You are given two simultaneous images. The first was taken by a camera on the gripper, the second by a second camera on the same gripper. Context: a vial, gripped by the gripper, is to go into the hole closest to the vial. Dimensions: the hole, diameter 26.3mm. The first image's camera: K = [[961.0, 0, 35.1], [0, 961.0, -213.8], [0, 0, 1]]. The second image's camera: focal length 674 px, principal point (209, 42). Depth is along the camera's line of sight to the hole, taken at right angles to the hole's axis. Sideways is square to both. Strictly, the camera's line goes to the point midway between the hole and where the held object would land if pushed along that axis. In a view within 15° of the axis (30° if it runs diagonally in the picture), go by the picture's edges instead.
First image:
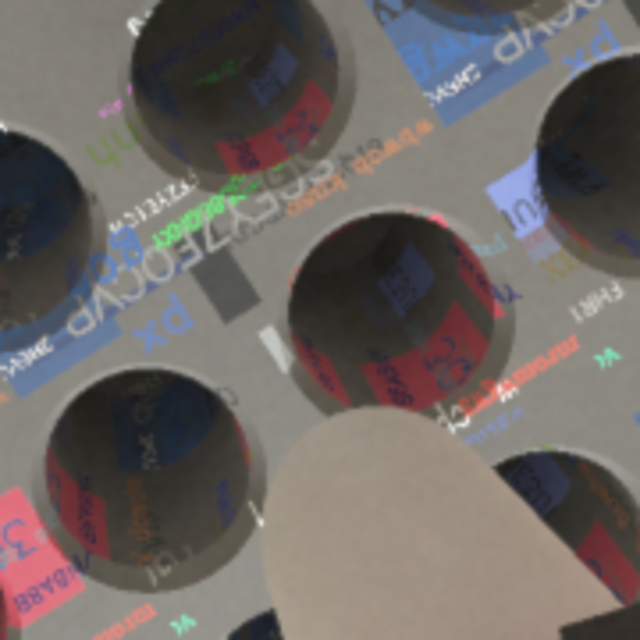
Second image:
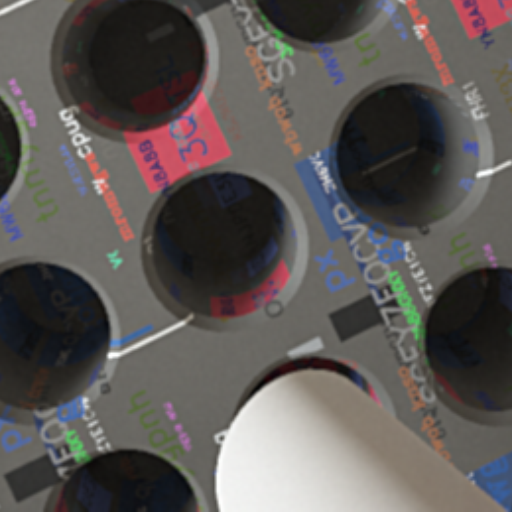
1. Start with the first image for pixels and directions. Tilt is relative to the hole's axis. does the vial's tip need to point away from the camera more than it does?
no
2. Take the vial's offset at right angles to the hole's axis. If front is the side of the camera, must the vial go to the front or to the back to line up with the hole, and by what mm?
To the front, 2.5 mm.
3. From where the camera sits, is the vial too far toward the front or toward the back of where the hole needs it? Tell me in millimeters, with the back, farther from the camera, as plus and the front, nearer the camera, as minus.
+2.5 mm
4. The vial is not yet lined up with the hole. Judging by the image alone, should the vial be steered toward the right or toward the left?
Toward the right
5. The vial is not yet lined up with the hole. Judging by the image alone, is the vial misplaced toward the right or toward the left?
Toward the left
